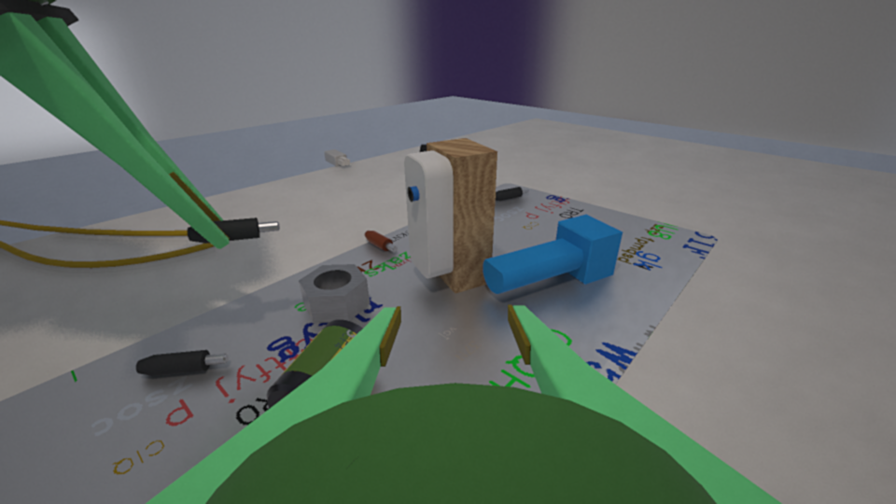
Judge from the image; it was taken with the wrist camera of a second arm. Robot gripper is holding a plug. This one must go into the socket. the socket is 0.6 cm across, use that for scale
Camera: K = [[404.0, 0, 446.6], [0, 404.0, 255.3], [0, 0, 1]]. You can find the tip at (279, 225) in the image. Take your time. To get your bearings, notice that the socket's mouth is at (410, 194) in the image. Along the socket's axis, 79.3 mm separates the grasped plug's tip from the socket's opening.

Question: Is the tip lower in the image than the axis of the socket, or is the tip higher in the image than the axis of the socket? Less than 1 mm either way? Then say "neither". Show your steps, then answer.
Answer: Tip at (279, 225), socket at (410, 194)
Gap along the axis ≈ 79.3 mm
Pushed straight in, it lands at (410, 201)
Its miss has a component of 6.7 px down in the image
Scale that way ≈ 1.6 px/mm
Offset = 6.7 / 1.6 = 4.2 mm
Answer: lower

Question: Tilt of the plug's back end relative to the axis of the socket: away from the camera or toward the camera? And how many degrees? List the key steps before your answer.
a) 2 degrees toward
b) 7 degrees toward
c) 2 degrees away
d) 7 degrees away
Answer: If it were straight, the plug would be seen about 88° from end-on
It's seen about 95° from end-on
Its back end leans 95 - 88 = 7° away from the camera, so its tip points toward the camera
Answer: d

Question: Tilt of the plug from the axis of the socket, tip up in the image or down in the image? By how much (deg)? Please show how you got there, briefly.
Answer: Tip at (279, 225)
30 mm back along its center line: (219, 231)
If it were straight, that would be at (219, 237)
The difference has a component of 5.5 px up in the image
At about 1.9 px/mm, that's 5.5 / 1.9 = 2.9 mm
Its back end leans asin(2.9 / 30) = 6° that way, so its tip points down in the image
Answer: down, 6 degrees

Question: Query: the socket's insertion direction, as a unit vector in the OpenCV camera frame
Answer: [0.89, -0.23, 0.39]

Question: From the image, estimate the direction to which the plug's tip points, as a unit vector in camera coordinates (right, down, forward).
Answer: [0.95, -0.12, 0.29]

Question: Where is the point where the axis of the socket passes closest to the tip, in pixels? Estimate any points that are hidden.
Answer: (277, 218)
